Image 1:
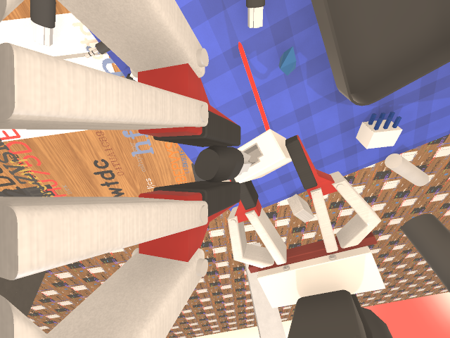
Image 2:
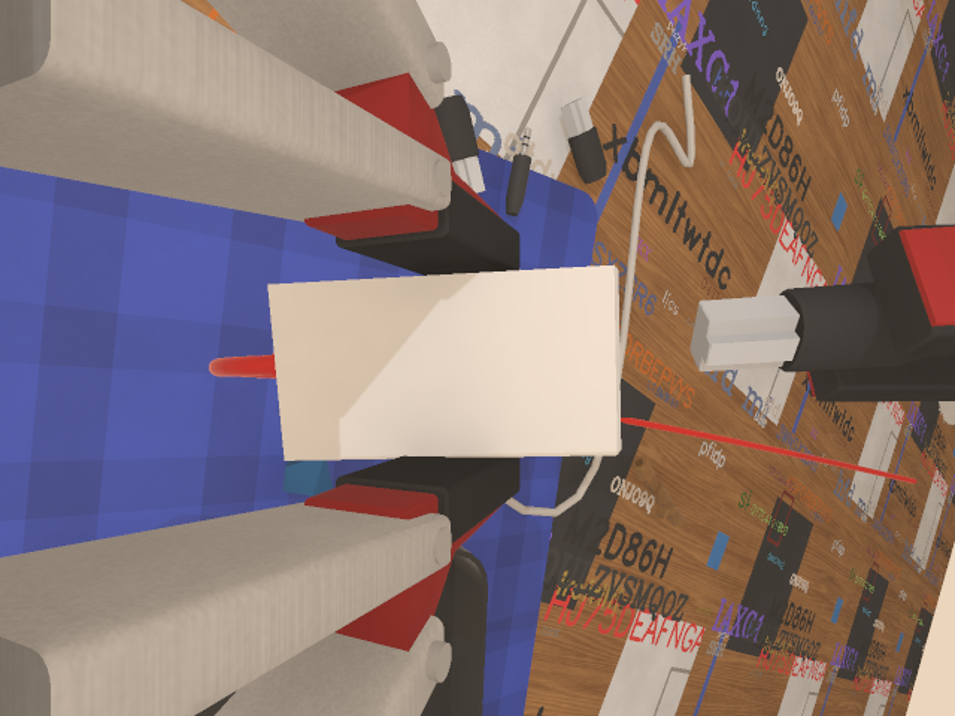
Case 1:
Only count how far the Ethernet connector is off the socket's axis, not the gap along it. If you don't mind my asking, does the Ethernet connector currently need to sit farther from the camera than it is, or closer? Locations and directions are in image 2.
farther

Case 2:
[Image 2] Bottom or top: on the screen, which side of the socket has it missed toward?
top

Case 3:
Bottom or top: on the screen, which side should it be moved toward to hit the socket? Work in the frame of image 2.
bottom
